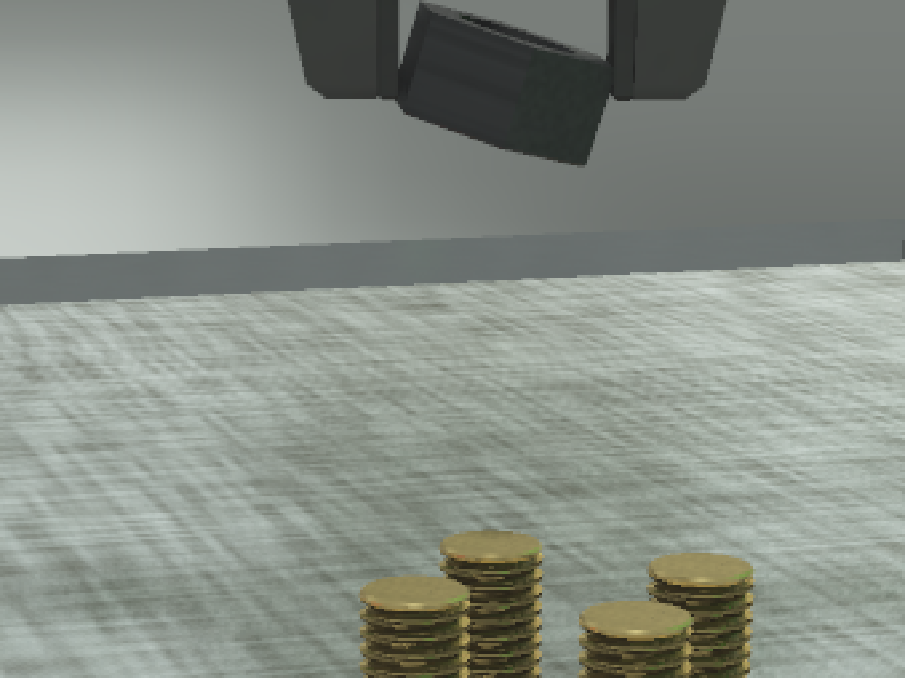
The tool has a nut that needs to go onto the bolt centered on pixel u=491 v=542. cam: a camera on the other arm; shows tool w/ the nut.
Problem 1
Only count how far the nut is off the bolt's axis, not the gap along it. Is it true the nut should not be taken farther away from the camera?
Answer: No
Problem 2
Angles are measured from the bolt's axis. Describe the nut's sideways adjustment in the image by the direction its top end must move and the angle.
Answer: Left, 17°
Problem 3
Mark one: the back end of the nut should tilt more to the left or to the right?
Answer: left
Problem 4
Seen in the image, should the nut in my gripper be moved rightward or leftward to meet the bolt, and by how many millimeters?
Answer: Rightward, 0.9 mm
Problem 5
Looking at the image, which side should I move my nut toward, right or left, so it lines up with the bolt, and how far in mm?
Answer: Right, 0.9 mm
